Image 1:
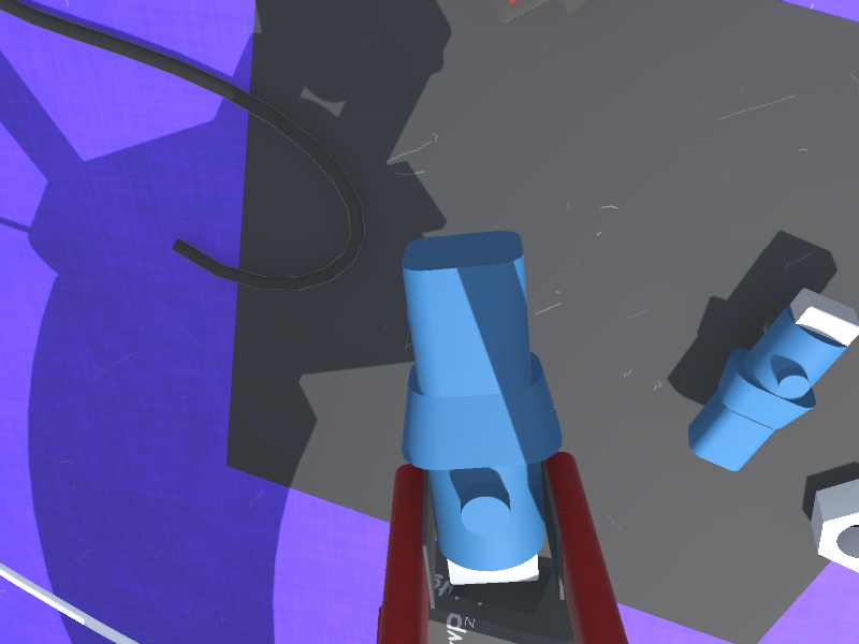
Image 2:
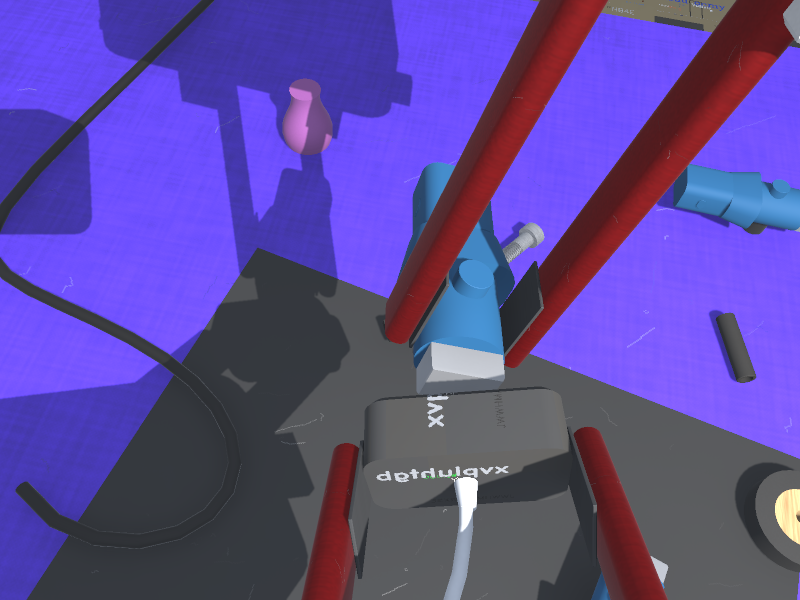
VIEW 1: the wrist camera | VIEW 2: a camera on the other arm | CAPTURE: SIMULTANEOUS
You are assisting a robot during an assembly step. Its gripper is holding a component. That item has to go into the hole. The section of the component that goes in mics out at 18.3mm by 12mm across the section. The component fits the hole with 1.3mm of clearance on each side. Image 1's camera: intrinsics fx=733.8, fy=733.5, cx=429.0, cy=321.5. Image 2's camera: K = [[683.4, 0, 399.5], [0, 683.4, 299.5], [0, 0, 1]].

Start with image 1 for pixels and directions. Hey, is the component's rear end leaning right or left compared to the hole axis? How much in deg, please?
1° right

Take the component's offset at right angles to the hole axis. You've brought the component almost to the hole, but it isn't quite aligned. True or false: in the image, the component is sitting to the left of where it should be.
True

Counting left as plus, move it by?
-0.6 mm

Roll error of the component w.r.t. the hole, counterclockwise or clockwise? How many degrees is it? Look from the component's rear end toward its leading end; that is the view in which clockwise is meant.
23° counterclockwise

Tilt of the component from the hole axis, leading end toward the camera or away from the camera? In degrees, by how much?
1° away

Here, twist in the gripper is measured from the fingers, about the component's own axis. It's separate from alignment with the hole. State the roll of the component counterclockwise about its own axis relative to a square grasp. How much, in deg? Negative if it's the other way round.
-2

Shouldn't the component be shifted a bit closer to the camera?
No

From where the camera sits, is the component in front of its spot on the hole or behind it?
in front
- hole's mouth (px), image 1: (499, 580)
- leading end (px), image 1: (493, 563)
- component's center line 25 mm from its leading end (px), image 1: (484, 466)
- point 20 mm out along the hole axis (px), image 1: (489, 506)
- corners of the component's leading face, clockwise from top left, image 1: (454, 547), (532, 543), (536, 580), (453, 584)
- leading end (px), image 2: (460, 388)
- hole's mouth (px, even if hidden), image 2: (460, 419)
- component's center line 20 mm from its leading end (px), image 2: (456, 322)
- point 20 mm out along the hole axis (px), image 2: (455, 350)
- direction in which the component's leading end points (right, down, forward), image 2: [-0.01, 0.77, -0.63]
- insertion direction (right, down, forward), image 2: [0.01, 0.77, -0.64]
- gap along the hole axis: 7.1 mm
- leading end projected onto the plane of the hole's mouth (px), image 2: (462, 413)
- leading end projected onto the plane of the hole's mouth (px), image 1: (497, 588)

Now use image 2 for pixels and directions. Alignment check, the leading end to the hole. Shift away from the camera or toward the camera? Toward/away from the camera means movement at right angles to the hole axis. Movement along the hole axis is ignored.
away

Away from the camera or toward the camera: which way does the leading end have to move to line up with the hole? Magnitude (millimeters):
2.5 mm away
